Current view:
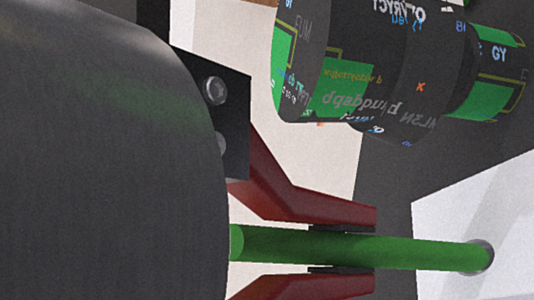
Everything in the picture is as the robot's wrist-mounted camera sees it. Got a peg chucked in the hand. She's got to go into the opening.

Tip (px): [467, 257]
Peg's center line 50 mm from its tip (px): [304, 247]
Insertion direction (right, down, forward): [0.91, 0.02, 0.42]
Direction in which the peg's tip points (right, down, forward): [0.86, 0.05, 0.51]
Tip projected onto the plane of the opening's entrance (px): [472, 257]
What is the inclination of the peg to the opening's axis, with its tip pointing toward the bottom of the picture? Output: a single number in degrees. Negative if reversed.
+2
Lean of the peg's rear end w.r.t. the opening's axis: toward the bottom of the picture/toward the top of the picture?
Up
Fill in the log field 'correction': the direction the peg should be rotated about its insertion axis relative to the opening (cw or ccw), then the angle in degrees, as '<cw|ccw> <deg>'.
ccw 10
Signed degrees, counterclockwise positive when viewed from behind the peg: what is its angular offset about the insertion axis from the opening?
-10
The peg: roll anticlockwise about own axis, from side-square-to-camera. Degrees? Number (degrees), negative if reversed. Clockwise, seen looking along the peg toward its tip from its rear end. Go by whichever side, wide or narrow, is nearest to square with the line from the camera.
+1
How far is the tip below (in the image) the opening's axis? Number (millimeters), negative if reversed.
0.0
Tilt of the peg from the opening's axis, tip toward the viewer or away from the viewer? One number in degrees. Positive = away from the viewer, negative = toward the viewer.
+6
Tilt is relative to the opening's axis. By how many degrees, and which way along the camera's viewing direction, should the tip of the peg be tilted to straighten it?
6° toward the camera
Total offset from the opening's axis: 0.1 mm
